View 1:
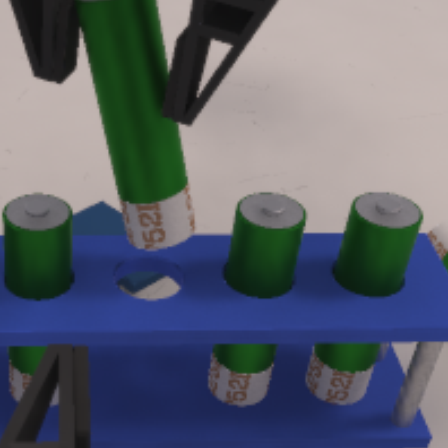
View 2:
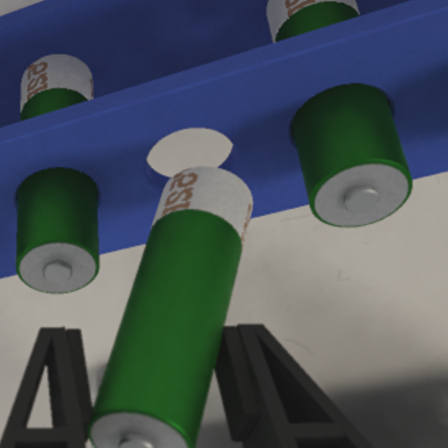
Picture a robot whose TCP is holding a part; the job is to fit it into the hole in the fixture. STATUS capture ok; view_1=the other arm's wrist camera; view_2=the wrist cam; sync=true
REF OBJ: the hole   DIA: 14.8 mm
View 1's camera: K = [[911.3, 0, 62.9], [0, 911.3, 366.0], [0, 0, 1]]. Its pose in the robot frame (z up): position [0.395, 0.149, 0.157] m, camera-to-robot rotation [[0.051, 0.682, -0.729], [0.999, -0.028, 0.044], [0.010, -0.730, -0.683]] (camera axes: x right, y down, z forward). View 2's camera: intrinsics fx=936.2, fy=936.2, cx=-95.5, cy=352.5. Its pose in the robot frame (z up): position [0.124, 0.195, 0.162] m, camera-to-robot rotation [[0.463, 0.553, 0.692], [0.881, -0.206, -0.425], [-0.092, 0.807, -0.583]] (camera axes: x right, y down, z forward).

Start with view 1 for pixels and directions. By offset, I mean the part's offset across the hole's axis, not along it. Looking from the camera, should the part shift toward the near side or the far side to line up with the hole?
Near side
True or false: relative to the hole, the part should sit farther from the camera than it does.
False
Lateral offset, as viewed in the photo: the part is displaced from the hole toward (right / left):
Right
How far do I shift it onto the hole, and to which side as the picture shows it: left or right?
1.9 mm to the left
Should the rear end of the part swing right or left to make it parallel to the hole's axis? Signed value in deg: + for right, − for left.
15
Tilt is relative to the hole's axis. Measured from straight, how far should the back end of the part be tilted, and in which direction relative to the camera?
6°, toward the camera
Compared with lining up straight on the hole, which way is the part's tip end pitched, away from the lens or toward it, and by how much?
Toward the lens, 6°
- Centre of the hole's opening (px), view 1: (148, 276)
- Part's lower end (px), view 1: (161, 233)
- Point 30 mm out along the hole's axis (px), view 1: (160, 152)
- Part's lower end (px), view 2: (207, 199)
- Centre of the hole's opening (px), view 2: (190, 163)
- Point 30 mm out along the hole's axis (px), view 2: (207, 298)
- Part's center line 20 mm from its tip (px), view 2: (183, 285)
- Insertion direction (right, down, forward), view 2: [0.09, -0.81, 0.58]
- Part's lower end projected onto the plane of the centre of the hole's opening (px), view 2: (201, 155)
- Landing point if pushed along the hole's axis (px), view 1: (157, 273)
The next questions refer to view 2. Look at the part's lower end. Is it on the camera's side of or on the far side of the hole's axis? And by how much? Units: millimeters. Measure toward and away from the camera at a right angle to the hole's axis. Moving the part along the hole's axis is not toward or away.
1.3 mm to the camera's side
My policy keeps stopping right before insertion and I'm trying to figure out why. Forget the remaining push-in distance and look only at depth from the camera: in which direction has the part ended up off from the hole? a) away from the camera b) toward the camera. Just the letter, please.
b
